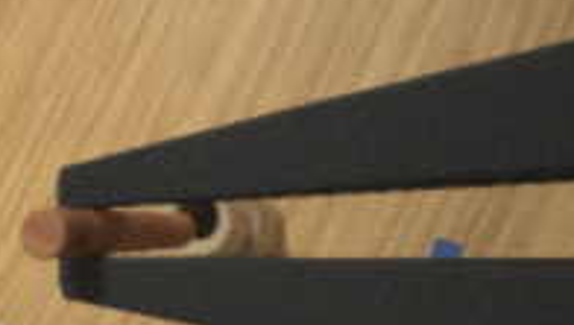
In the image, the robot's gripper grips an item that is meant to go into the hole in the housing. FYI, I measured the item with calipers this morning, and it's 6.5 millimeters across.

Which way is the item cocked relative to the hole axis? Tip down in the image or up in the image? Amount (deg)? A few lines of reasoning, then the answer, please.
Tip at (178, 230)
50 mm back along its center line: (73, 232)
If it were straight, that would be at (71, 212)
The difference has a component of 20.1 px down in the image
At about 7.44 px/mm, that's 20.1 / 7.44 = 2.7 mm
Its back end leans asin(2.7 / 50) = 3° that way, so its tip points up in the image
Final answer: 3° up
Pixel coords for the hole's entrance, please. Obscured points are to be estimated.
(196, 218)
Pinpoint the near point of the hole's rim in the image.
(217, 222)
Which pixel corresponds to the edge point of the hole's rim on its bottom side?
(192, 240)
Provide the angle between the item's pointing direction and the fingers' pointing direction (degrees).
59
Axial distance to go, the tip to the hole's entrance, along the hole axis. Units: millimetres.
10.4 mm
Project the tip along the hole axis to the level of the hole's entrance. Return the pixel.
(194, 233)
